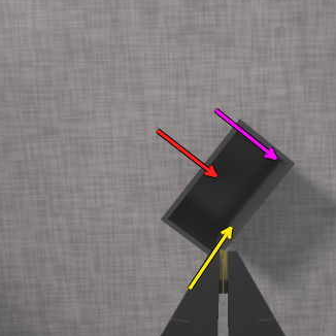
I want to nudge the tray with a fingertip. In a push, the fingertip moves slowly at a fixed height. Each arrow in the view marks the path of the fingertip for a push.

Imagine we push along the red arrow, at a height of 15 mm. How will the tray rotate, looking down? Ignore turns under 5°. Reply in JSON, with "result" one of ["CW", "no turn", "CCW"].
{"result": "no turn"}
